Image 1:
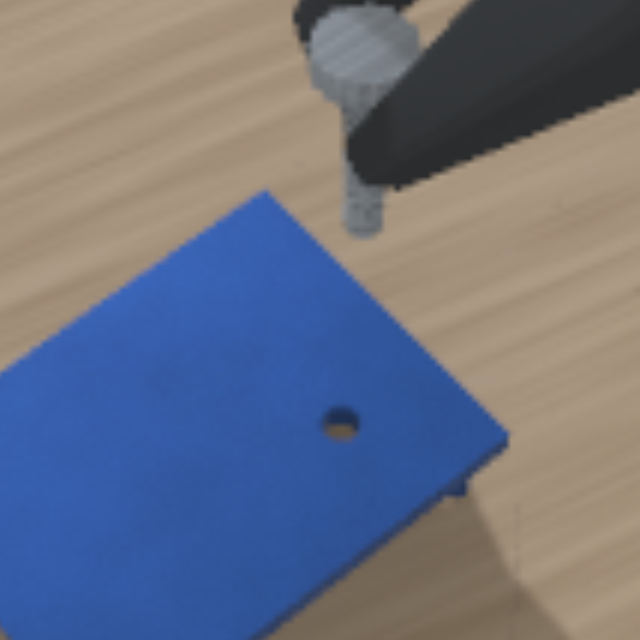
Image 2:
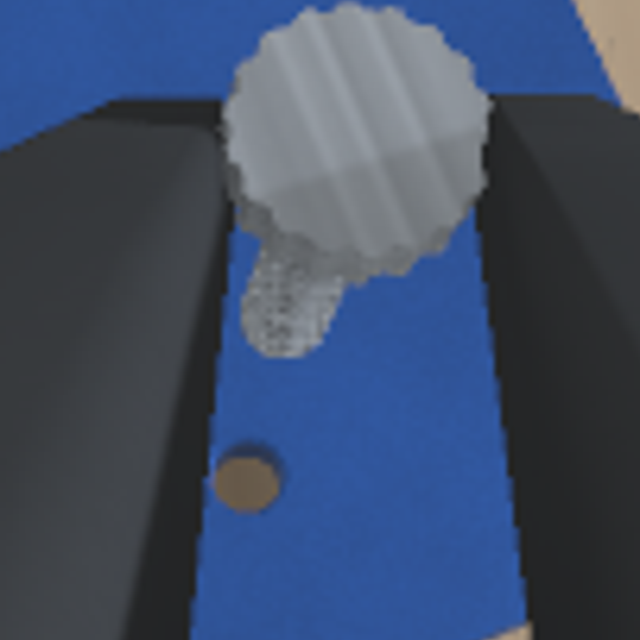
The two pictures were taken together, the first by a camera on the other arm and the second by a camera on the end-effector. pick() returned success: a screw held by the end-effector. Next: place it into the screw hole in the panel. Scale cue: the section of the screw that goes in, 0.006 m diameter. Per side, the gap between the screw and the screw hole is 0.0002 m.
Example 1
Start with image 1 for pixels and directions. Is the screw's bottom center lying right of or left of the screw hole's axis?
Right
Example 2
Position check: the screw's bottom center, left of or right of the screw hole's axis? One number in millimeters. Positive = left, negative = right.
-2
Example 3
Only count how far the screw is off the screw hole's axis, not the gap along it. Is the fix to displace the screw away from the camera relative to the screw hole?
No
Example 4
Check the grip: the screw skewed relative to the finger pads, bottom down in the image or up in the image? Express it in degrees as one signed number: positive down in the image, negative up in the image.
8
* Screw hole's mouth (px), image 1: (341, 423)
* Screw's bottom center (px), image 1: (363, 223)
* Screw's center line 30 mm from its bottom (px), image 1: (364, 83)
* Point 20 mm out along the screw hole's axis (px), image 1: (343, 367)
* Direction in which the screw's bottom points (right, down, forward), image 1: [0.05, 0.48, 0.88]
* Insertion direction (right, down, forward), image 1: [0.03, 0.43, 0.90]
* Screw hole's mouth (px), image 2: (246, 476)
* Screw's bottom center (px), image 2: (282, 318)
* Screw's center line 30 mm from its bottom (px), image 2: (341, 173)
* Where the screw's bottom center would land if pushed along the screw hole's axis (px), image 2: (247, 500)
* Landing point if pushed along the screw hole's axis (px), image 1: (353, 419)
